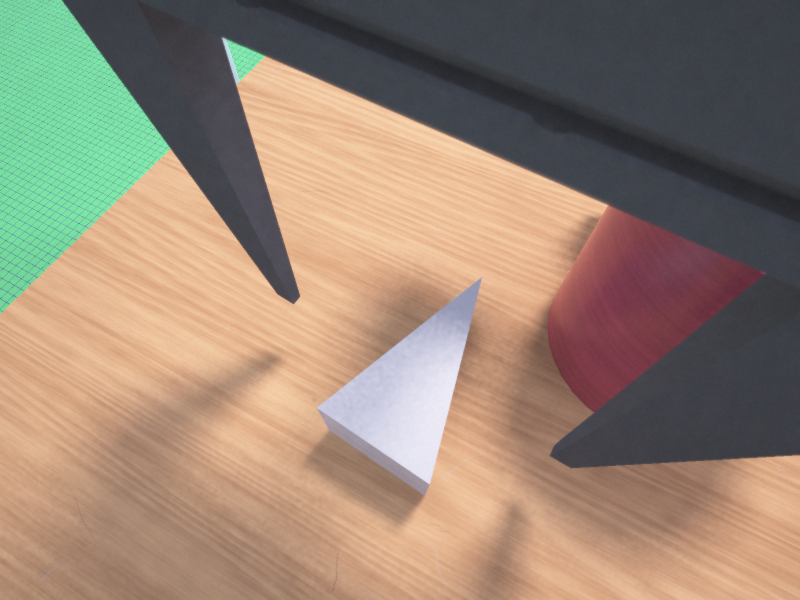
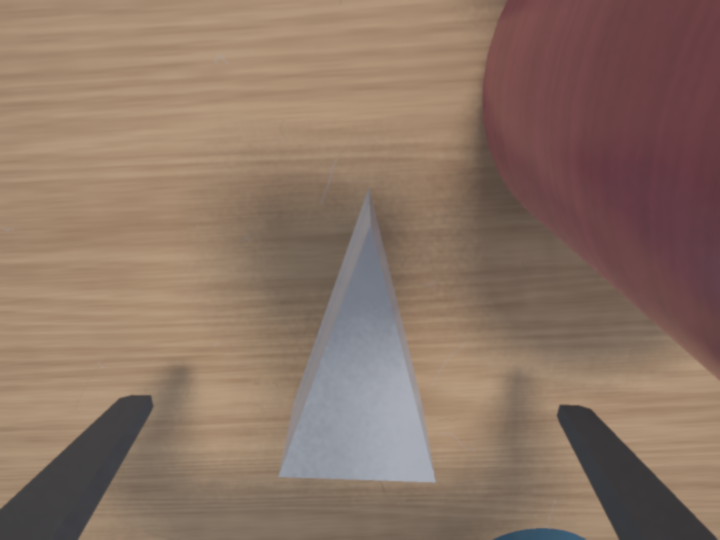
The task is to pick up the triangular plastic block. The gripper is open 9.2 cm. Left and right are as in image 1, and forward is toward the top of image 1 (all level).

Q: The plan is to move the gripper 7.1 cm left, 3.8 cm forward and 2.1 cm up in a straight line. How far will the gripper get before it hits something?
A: All the way
